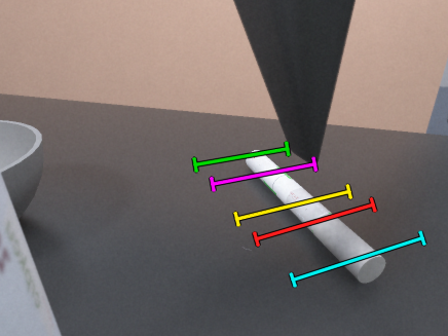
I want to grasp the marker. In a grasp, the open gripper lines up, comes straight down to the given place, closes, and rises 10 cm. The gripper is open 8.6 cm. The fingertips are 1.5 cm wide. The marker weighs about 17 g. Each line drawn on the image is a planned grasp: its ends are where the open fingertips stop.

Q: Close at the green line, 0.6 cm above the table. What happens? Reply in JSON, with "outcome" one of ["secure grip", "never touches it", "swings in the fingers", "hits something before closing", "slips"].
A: {"outcome": "never touches it"}
